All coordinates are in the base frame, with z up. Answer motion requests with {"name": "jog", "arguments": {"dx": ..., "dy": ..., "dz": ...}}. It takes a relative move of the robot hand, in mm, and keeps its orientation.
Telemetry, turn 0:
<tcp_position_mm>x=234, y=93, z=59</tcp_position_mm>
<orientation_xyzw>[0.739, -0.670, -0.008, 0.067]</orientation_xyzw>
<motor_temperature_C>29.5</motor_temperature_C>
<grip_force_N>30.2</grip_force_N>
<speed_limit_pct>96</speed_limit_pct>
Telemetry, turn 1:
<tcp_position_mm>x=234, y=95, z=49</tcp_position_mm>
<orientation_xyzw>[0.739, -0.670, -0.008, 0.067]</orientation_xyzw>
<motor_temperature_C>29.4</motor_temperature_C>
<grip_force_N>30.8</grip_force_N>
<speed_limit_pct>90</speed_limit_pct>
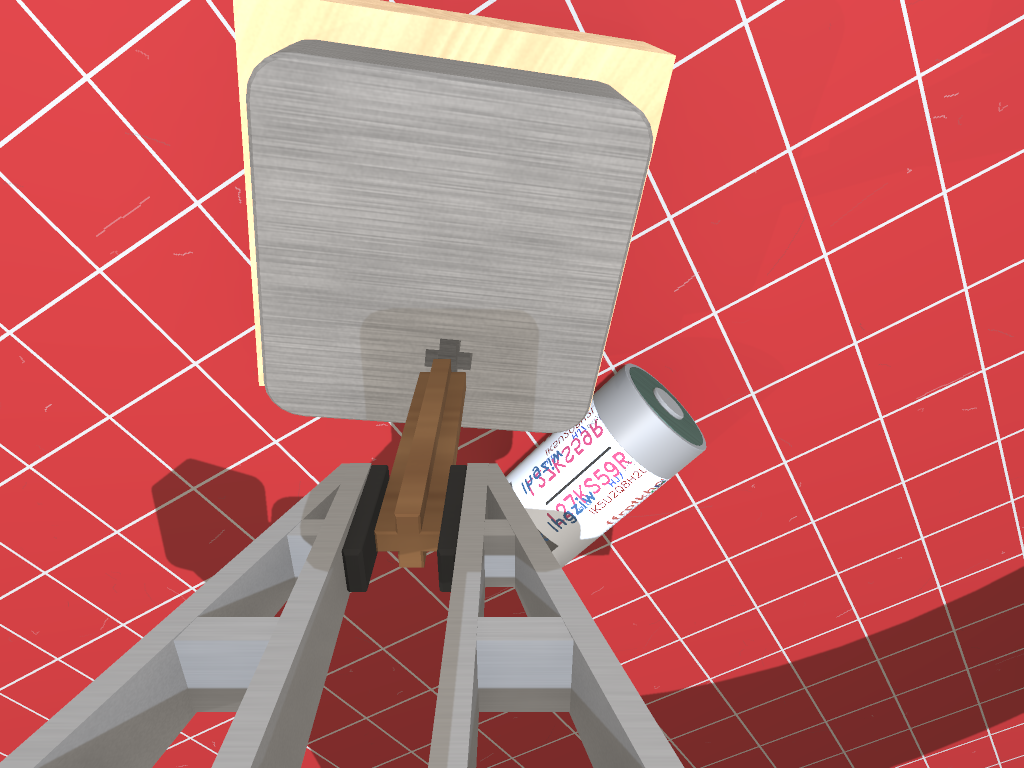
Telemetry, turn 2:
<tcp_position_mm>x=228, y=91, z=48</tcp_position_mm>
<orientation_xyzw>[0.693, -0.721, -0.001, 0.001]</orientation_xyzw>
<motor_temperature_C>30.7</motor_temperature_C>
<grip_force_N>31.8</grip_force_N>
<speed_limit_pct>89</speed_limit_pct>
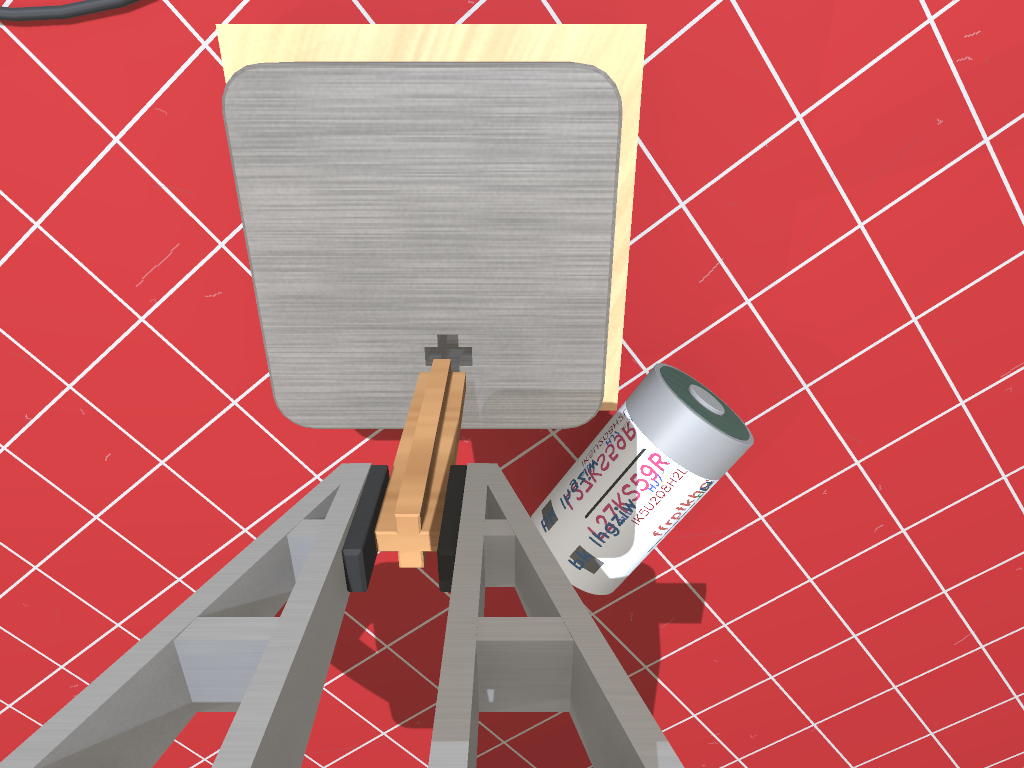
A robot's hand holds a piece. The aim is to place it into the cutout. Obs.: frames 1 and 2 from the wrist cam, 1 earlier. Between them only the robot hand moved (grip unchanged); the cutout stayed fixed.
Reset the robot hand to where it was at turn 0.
{"name": "jog", "arguments": {"dx": 6, "dy": 2, "dz": 11}}
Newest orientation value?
[0.693, -0.721, -0.001, 0.001]
